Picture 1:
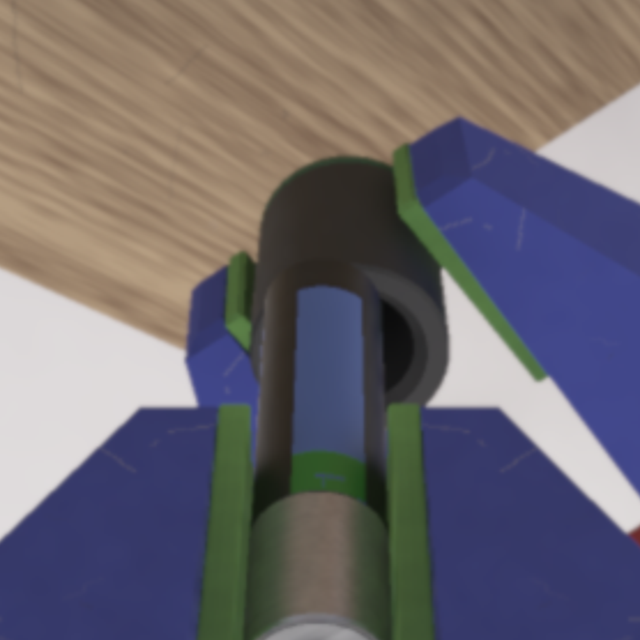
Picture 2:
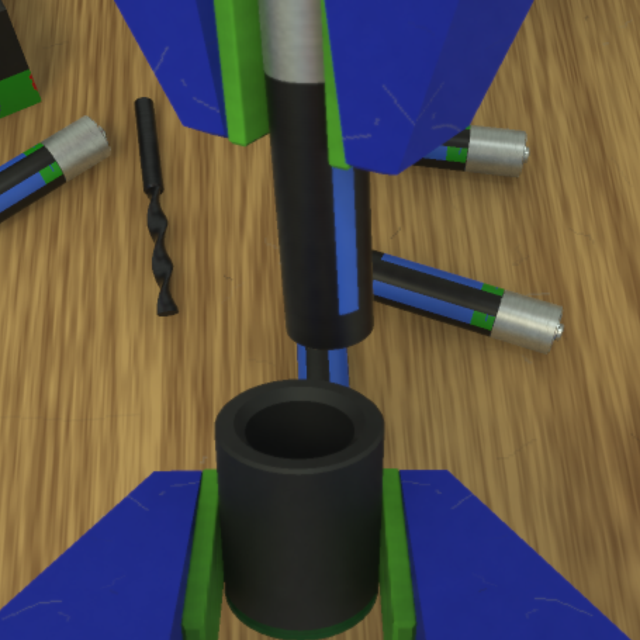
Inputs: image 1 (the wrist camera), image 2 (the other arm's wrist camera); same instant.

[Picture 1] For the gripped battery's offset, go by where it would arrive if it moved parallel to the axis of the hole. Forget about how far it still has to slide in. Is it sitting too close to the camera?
Yes

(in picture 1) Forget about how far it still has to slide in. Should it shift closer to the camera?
No

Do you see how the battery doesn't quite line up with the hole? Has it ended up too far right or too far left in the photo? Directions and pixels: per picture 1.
It's ended up too far left.

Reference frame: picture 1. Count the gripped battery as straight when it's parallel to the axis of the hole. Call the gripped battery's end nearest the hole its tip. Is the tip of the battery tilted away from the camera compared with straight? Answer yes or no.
no

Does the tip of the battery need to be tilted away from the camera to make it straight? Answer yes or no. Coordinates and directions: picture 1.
yes

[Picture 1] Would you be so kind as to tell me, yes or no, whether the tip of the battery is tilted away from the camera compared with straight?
No
